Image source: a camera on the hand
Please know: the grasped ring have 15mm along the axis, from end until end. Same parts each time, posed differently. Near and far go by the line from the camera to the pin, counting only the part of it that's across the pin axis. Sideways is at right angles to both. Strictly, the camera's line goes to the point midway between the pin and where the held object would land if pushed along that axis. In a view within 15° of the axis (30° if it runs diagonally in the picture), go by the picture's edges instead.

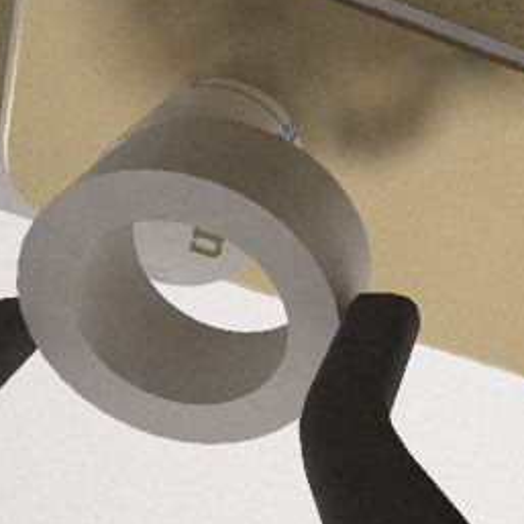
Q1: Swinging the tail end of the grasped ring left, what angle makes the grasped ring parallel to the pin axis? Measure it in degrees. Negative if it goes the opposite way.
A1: -2
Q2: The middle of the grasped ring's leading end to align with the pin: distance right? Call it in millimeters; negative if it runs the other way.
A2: -10.8
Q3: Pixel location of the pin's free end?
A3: [172, 211]
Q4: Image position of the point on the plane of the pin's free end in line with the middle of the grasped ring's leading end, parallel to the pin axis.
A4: [261, 207]

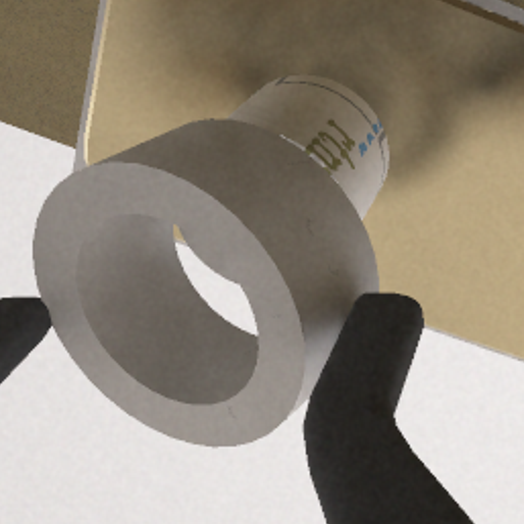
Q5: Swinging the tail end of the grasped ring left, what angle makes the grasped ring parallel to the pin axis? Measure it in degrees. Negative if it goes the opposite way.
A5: -13
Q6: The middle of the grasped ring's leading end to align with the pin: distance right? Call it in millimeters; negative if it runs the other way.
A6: -2.3
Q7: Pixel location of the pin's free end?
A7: [261, 213]
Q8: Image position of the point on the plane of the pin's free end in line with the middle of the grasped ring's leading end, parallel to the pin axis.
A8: [273, 229]

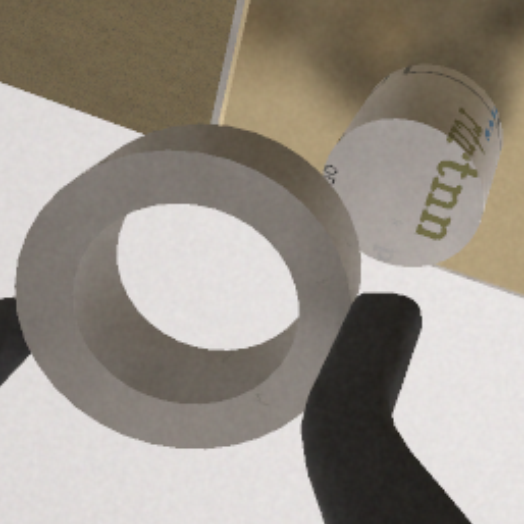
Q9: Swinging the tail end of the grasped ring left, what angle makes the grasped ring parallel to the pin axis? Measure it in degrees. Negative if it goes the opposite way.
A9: +2
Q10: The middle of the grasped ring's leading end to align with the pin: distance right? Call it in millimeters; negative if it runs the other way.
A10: +14.1
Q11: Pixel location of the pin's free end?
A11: [403, 195]
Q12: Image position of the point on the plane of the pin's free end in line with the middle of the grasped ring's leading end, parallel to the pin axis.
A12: [266, 198]

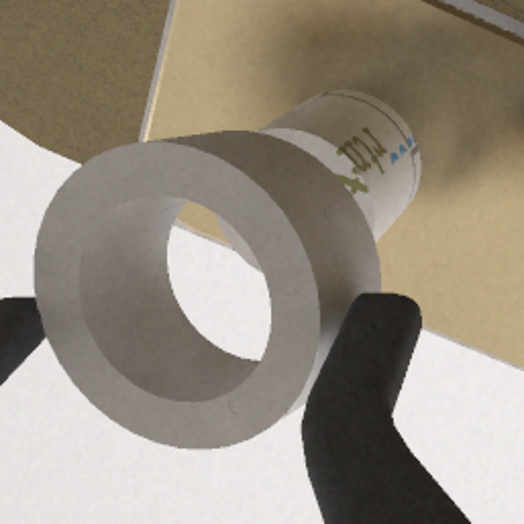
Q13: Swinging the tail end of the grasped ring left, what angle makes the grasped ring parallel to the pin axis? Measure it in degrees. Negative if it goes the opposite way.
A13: -6
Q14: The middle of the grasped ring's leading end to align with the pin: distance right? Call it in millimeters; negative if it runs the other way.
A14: -0.4
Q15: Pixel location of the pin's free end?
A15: [293, 209]
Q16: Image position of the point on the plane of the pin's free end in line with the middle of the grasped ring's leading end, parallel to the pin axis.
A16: [299, 228]

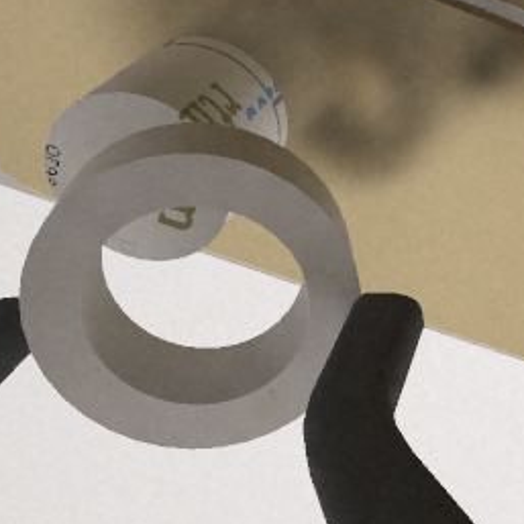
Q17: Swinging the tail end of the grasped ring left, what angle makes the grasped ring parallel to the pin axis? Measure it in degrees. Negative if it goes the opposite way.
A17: +7
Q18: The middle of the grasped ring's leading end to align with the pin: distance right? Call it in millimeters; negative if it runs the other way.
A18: -11.1
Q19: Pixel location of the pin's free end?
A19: [138, 180]
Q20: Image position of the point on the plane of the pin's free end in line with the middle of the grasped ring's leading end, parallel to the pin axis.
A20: [222, 240]

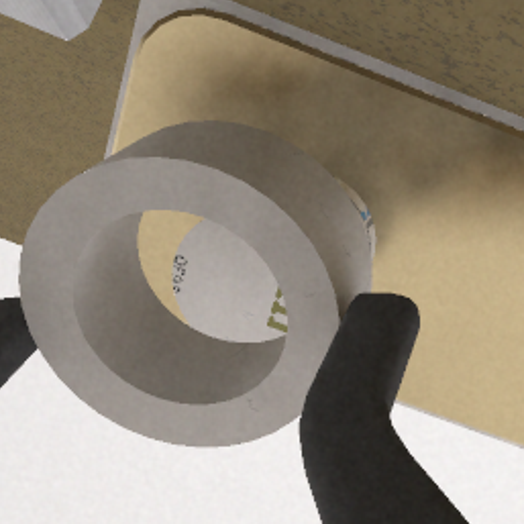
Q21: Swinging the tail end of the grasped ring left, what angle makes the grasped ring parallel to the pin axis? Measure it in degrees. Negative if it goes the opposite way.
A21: 0
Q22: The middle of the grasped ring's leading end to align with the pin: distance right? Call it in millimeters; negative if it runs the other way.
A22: -3.1
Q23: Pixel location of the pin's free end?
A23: [253, 287]
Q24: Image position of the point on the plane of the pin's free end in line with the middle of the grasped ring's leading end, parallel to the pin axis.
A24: [270, 225]

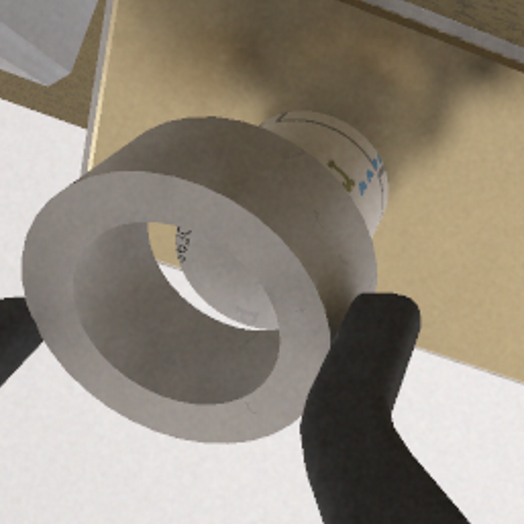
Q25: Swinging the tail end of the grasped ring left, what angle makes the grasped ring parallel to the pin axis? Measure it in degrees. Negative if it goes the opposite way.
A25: -4
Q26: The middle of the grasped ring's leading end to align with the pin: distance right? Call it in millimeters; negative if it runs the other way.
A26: +2.5
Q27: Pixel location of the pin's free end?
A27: [263, 256]
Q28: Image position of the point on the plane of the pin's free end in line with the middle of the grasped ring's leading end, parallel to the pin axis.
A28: [258, 225]
